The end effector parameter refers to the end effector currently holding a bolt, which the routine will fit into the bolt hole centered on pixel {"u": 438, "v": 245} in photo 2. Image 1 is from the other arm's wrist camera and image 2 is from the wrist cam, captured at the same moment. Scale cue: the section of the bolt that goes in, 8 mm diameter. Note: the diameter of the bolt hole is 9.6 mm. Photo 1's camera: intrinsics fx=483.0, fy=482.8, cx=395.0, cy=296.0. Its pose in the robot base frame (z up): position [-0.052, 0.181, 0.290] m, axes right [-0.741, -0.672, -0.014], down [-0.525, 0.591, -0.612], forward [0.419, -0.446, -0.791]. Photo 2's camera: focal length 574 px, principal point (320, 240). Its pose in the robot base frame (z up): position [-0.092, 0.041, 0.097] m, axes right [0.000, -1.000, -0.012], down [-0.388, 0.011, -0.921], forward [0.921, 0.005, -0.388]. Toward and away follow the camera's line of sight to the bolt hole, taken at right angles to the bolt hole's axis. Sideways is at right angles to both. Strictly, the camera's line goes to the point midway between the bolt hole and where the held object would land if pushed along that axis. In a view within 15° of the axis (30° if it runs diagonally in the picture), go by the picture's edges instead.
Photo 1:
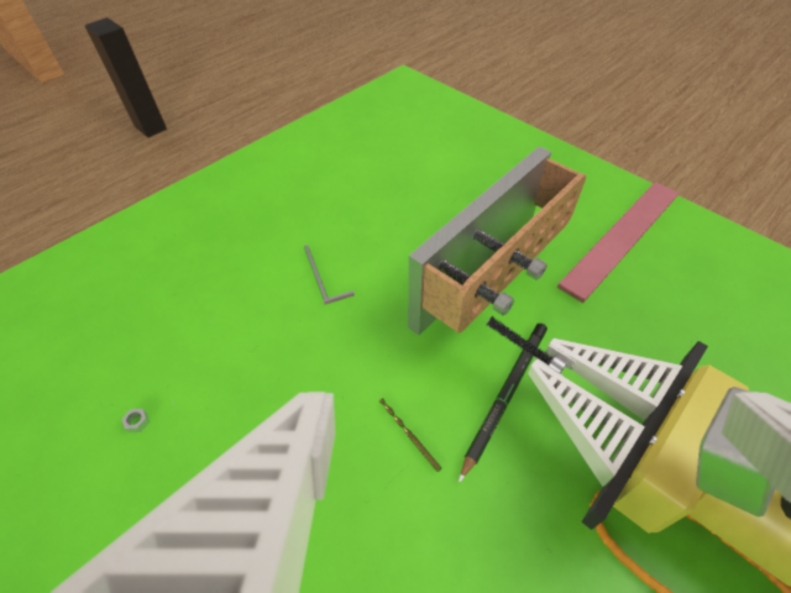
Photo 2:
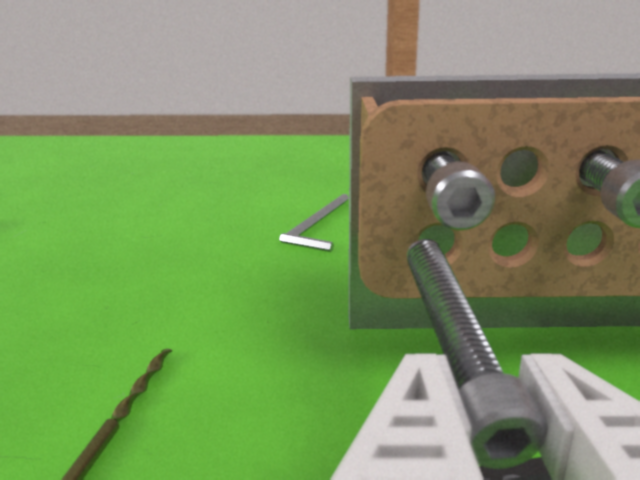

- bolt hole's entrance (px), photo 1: (477, 307)
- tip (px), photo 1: (488, 320)
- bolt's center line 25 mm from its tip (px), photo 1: (523, 344)
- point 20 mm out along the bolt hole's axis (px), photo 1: (503, 324)
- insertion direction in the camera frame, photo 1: [-0.74, -0.53, 0.42]
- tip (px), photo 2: (423, 253)
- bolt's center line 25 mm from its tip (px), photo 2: (455, 326)
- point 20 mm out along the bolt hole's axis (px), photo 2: (456, 283)
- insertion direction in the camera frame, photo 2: [0.00, -0.39, 0.92]
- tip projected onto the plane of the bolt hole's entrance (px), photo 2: (414, 231)
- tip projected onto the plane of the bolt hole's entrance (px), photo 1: (472, 309)
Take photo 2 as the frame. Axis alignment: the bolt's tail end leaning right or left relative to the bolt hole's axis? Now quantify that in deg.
1 degree right
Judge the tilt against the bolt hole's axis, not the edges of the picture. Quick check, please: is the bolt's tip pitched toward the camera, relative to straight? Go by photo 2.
Yes
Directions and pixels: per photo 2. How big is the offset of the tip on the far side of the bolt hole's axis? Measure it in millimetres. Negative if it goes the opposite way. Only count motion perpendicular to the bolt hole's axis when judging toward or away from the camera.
-6
